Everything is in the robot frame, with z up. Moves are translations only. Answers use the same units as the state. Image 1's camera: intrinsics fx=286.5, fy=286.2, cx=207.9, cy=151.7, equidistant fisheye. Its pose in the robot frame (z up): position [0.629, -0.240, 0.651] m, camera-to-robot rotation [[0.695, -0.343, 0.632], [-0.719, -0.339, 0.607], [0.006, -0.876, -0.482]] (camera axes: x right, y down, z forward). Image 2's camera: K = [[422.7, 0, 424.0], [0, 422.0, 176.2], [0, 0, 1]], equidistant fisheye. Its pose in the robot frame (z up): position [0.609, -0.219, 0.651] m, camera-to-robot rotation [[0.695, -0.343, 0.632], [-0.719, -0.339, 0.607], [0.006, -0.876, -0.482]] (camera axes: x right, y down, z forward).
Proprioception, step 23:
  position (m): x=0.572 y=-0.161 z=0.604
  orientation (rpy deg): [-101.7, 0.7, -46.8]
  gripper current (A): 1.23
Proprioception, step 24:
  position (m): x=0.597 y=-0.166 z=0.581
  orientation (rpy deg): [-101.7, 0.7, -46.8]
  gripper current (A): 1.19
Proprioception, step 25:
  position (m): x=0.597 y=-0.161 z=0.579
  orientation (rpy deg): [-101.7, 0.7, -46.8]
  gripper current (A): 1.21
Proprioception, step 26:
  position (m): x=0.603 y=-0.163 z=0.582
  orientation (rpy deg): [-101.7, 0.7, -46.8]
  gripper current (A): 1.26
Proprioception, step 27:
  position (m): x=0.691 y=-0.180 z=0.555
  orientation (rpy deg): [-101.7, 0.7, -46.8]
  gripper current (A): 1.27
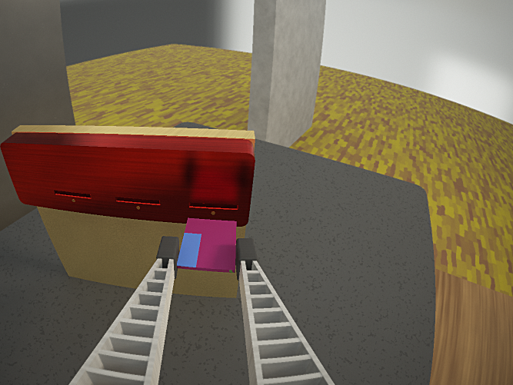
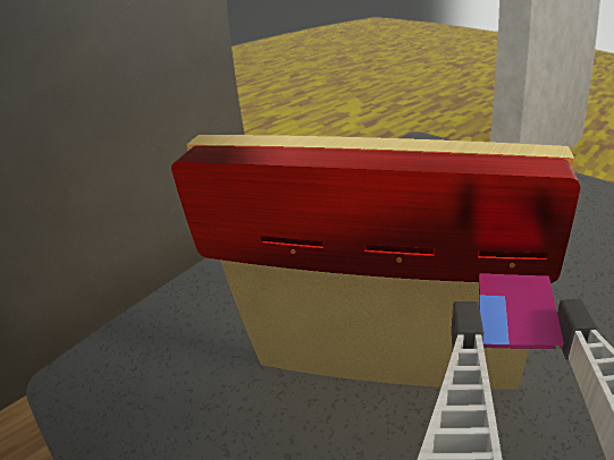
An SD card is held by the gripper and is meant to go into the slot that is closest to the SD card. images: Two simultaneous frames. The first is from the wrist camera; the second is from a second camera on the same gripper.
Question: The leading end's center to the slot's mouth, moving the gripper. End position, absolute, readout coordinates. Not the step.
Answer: x=0.697 y=-0.175 z=0.558

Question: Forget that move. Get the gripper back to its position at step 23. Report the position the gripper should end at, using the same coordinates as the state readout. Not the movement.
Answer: x=0.572 y=-0.161 z=0.604
